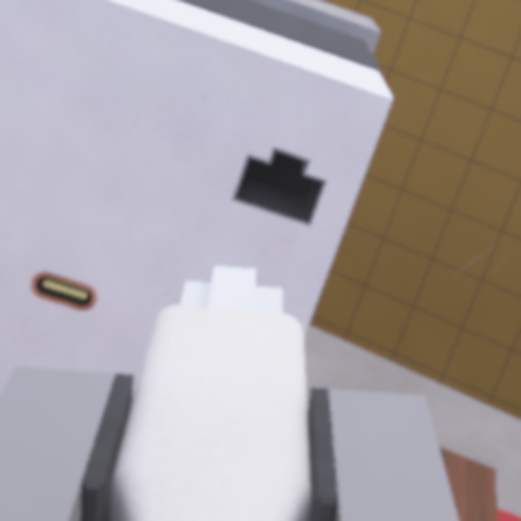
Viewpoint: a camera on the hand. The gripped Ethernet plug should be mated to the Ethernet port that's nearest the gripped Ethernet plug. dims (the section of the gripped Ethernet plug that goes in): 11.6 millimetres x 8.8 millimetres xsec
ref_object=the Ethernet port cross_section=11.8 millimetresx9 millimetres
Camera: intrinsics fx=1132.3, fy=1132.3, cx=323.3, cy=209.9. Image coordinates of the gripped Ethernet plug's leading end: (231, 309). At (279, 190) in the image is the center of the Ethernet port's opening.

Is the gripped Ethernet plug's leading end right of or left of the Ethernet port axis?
left
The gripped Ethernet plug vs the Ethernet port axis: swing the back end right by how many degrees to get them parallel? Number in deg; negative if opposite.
-1
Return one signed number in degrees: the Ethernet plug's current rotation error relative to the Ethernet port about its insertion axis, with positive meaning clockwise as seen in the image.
-14
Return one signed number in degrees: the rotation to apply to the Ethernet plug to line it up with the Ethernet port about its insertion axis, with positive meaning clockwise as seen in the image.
14
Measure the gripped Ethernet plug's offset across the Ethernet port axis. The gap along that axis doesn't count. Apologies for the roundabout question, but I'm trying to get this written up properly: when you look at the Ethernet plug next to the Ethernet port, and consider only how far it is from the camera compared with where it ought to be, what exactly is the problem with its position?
It's too far from the camera
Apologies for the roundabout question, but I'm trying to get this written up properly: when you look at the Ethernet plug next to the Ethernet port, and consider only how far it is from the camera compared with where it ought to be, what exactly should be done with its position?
Move it closer to the camera
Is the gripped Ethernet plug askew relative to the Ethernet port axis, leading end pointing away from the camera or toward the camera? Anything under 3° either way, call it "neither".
neither
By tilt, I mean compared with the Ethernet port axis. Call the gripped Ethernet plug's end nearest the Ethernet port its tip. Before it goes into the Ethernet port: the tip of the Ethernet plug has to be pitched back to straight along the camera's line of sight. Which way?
Away from the lens
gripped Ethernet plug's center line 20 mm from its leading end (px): (224, 381)
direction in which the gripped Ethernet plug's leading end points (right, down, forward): [-0.04, -0.30, 0.95]
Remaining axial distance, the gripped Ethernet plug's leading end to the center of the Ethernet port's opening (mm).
Hard to tell from nearly end-on: probably 29 to 47 mm. A side view would settle it.
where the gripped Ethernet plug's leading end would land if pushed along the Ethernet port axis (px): (242, 232)
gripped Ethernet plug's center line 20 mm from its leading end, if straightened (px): (223, 374)
